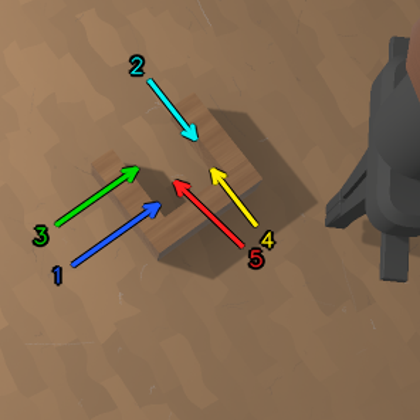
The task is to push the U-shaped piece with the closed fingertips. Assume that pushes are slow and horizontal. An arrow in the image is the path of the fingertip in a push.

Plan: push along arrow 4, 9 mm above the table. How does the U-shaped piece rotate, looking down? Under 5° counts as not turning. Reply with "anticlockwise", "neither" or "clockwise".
anticlockwise
